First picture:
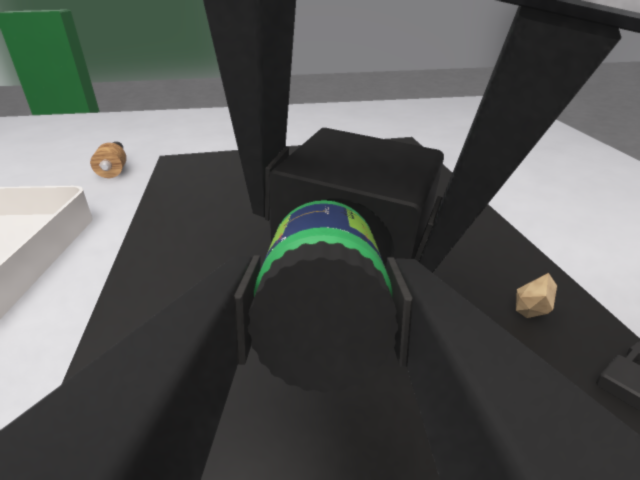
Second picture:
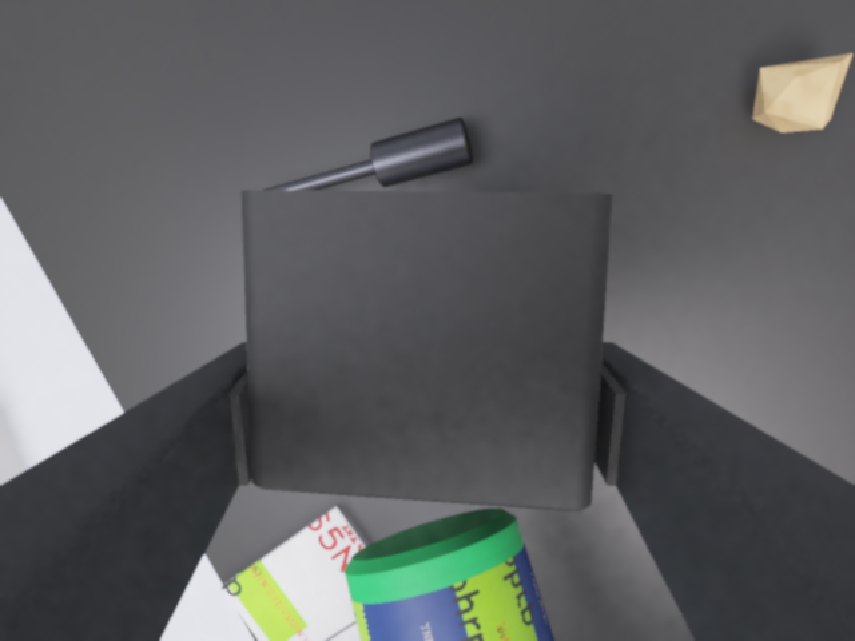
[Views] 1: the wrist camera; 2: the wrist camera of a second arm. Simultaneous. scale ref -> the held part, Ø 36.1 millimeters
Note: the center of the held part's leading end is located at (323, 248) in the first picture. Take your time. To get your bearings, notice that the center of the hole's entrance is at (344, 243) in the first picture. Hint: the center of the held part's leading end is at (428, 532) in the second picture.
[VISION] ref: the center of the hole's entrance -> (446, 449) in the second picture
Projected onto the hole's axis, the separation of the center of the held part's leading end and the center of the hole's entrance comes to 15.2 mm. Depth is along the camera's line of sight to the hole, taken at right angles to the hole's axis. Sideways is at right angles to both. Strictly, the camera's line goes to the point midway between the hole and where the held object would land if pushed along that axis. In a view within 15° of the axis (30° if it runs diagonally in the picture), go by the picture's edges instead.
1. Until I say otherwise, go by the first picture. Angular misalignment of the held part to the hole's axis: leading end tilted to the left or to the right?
Left
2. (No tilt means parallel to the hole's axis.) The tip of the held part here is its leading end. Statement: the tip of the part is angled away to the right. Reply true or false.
false
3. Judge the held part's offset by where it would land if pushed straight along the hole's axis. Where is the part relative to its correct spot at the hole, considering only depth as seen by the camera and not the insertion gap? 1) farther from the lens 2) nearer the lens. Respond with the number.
2
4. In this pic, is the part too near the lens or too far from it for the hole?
Too near
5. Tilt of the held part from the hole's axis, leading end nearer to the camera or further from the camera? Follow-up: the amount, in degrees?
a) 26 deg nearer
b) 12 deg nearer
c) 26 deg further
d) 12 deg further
c
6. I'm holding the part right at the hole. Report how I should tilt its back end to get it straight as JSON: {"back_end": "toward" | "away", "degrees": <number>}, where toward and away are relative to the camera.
{"back_end": "away", "degrees": 26}
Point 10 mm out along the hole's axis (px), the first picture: (335, 257)
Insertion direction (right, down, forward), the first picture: [0.38, -0.53, 0.76]
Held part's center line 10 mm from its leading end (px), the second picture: (442, 583)
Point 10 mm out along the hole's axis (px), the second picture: (445, 494)
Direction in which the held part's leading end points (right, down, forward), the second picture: [-0.28, -0.94, 0.21]
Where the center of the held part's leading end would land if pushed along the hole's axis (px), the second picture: (429, 461)
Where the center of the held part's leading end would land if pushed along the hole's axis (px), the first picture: (338, 227)
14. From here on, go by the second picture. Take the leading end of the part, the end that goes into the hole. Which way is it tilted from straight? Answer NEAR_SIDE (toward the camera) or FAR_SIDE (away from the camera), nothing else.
FAR_SIDE
